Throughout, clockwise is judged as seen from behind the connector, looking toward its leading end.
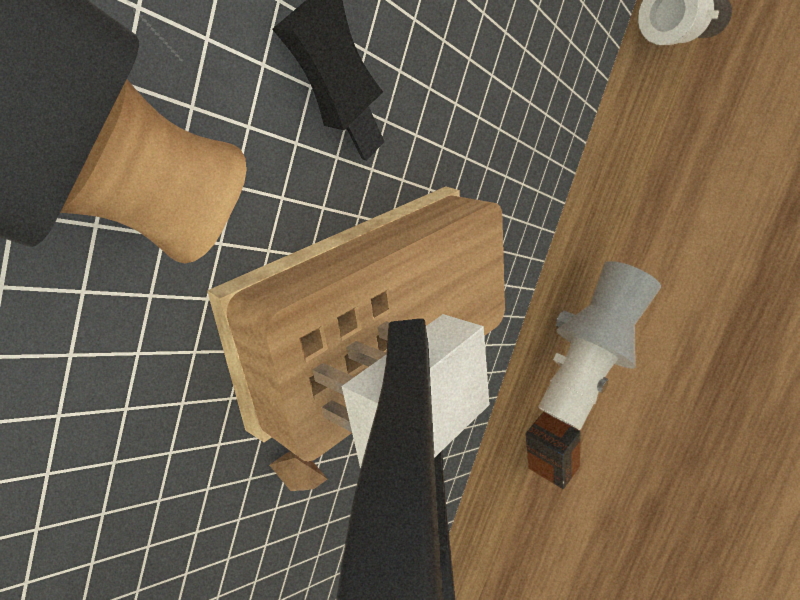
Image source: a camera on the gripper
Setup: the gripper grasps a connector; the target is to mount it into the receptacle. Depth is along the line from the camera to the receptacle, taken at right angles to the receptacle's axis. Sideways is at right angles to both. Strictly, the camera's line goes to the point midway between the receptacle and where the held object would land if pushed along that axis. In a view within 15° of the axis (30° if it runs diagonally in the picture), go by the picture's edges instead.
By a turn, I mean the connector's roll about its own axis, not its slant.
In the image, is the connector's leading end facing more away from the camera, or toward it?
Away
